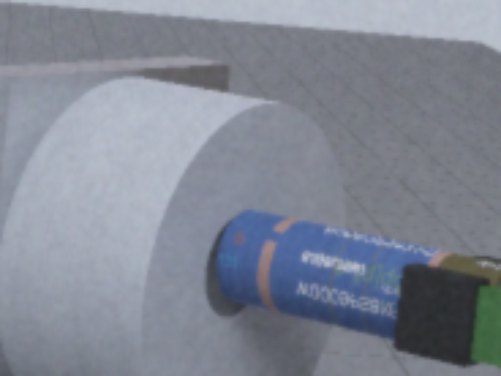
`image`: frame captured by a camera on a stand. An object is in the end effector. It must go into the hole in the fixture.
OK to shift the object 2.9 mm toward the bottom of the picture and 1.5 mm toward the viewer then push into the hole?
Yes. It's already straight, so go ahead.
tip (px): (242, 254)
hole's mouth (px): (235, 266)
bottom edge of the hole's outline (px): (223, 317)
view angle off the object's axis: 56.5°
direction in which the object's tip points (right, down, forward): [-0.84, -0.05, 0.55]
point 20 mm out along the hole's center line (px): (307, 283)
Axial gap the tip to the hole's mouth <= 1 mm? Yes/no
yes
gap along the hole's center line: 0.2 mm
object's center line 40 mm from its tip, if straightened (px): (389, 289)
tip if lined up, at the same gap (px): (235, 266)
